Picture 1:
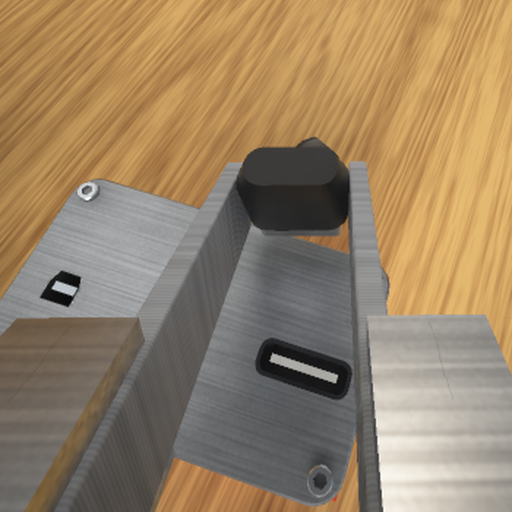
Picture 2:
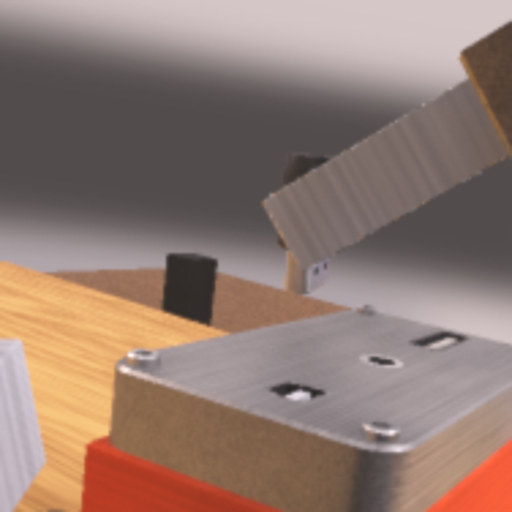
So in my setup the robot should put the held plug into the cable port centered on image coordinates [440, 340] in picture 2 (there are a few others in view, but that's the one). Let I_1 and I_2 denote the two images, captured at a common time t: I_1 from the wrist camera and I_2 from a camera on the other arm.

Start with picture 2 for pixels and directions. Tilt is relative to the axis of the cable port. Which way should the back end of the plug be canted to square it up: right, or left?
It should be canted right.
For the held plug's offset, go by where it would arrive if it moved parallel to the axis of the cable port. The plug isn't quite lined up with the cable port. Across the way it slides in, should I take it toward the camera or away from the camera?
toward
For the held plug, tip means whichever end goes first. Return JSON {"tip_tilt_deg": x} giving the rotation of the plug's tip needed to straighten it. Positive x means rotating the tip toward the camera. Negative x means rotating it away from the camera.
{"tip_tilt_deg": 2}
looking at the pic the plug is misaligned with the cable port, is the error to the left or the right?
to the left
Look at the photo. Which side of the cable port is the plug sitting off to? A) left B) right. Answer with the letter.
A
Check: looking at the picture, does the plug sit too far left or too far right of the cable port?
Too far left
